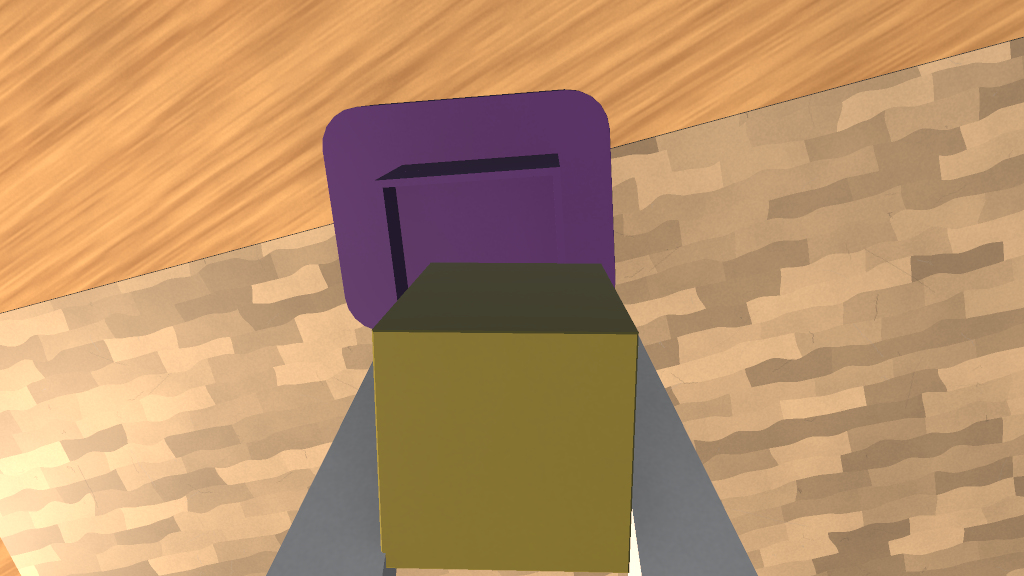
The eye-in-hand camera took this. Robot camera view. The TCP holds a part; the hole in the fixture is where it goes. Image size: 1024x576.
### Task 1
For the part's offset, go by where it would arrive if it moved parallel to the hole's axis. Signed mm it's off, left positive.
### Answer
-13.5 mm
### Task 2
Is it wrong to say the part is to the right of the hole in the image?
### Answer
No
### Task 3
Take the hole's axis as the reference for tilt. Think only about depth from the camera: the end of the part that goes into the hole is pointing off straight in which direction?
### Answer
Away from the camera
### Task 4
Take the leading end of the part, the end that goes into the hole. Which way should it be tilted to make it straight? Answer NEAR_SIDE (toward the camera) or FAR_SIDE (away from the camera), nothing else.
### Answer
NEAR_SIDE
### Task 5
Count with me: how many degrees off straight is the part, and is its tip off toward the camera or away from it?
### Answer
5 degrees, away from the camera.
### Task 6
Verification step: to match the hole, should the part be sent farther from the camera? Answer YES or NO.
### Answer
NO
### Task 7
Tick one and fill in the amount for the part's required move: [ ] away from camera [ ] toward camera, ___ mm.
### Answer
Toward camera, 8.3 mm
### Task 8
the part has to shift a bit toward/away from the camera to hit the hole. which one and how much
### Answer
toward, 8.3 mm
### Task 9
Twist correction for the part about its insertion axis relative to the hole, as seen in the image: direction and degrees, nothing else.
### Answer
counterclockwise 4°
